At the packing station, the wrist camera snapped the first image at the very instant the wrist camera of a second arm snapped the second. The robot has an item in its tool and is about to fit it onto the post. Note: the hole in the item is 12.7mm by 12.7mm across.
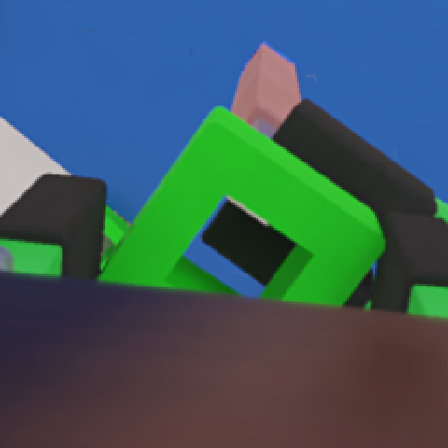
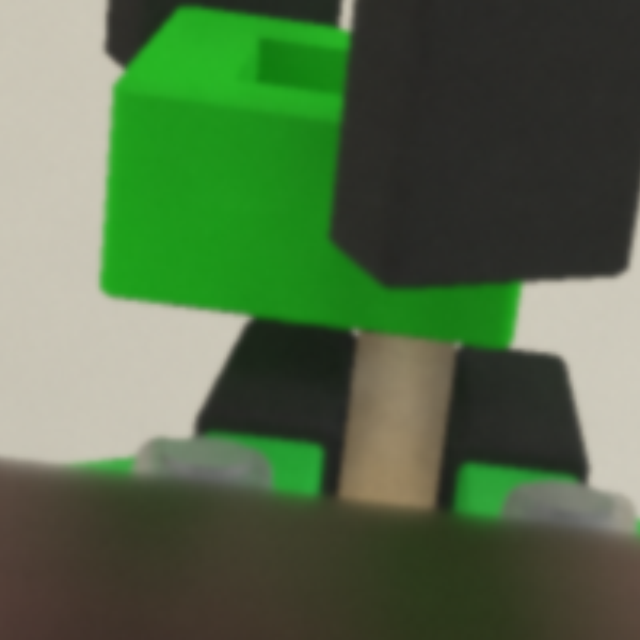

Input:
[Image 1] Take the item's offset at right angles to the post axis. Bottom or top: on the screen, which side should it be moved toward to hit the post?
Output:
top

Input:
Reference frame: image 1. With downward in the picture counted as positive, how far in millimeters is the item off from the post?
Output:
+5.8 mm

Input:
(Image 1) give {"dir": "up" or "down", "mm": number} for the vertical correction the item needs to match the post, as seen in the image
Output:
{"dir": "up", "mm": 5.8}

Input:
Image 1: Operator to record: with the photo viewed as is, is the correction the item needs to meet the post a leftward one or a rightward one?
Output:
Rightward

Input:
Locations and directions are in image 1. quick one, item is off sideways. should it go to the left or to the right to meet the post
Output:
to the right

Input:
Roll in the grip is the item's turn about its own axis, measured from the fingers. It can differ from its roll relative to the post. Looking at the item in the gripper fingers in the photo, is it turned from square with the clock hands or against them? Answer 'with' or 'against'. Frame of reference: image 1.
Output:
with

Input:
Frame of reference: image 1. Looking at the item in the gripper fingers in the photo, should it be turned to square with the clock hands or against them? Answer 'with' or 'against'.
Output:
against
